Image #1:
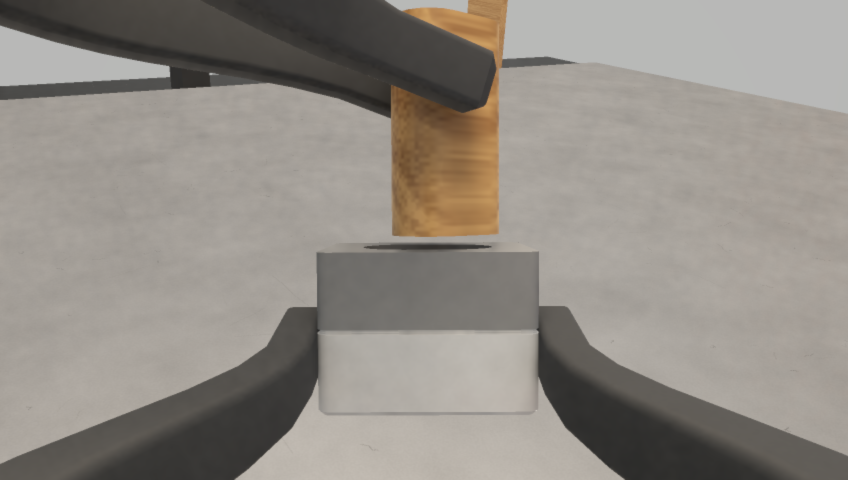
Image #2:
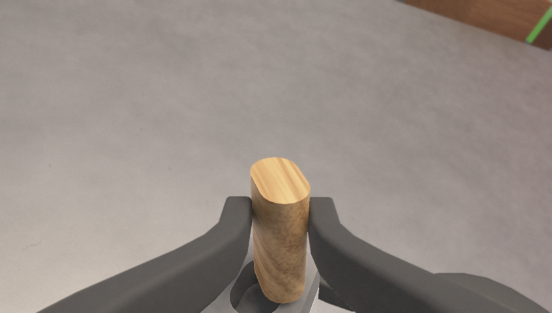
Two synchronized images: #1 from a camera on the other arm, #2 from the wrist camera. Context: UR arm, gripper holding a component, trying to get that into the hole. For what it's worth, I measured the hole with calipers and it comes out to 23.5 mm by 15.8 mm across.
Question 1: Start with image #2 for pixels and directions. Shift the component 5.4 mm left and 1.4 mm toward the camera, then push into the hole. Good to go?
No. Turn the component 39.8 deg clockwise, as seen from its back end. Then make that move, and push it straight in.
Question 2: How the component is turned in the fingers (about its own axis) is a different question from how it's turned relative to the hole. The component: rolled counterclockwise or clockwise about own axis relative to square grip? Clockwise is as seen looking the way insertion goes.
Counterclockwise
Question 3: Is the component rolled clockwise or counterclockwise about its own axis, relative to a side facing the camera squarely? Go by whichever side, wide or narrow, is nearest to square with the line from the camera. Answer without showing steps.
Counterclockwise
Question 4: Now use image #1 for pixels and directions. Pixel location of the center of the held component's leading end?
x=446, y=234
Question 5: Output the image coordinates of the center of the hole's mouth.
x=427, y=246
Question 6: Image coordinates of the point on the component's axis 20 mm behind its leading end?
x=446, y=119
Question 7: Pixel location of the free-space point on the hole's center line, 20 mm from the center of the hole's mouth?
x=427, y=136
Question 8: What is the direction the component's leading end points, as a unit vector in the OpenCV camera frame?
[0.01, 1.00, 0.05]
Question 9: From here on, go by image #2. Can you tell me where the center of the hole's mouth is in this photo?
x=261, y=285
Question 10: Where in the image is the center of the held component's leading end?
x=278, y=276
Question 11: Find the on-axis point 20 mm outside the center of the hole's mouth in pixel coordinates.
x=259, y=237
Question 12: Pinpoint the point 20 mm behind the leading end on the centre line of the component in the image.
x=279, y=227
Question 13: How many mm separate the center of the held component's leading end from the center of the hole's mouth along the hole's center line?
2.5 mm
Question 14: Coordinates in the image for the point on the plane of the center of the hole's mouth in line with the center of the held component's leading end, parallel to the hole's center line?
x=278, y=281
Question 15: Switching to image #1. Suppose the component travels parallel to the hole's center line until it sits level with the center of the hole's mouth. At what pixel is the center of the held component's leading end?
x=446, y=248
